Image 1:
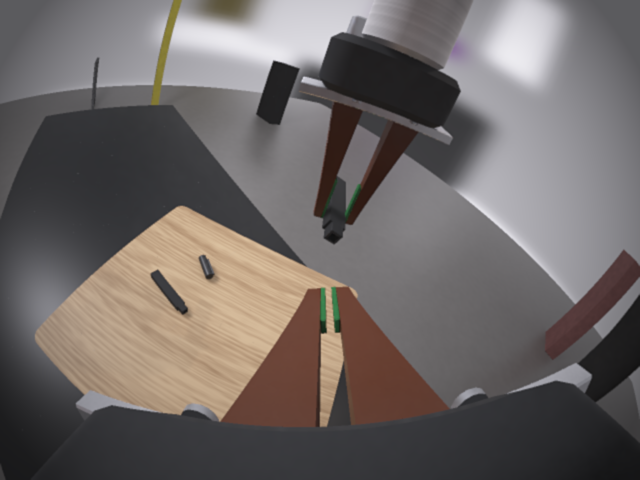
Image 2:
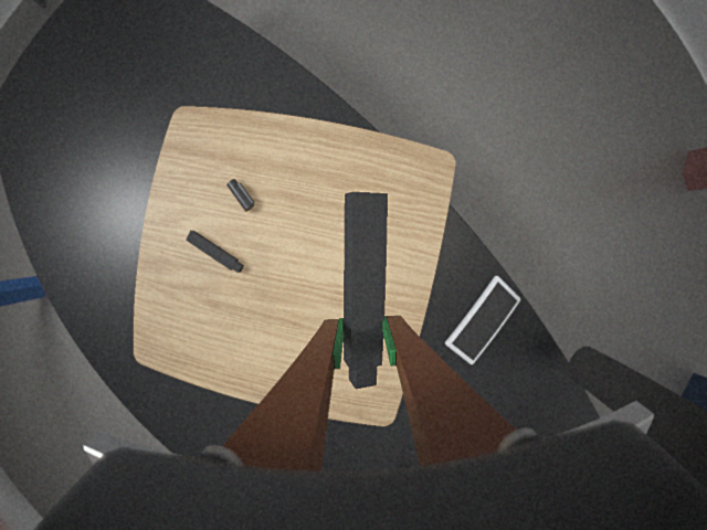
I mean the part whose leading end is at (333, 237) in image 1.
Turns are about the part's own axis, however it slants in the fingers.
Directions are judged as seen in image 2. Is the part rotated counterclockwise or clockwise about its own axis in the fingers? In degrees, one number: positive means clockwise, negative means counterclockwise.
-19.7
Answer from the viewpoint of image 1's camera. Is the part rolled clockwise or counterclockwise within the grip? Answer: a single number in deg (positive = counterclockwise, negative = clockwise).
-19.7
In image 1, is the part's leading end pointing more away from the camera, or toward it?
toward
